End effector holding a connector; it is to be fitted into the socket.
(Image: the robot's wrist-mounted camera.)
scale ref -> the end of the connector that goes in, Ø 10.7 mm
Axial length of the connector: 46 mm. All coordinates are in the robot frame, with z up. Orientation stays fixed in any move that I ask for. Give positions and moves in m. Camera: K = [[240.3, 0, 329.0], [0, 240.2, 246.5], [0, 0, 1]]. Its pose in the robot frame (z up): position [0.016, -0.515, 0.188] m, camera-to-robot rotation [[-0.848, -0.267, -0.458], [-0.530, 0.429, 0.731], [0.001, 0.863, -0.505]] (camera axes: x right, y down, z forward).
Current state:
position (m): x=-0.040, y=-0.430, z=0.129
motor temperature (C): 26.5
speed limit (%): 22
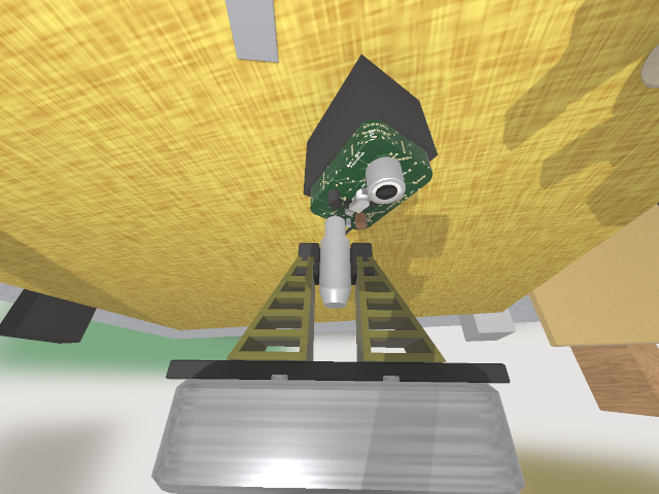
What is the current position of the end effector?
x=-0.040, y=-0.430, z=0.129
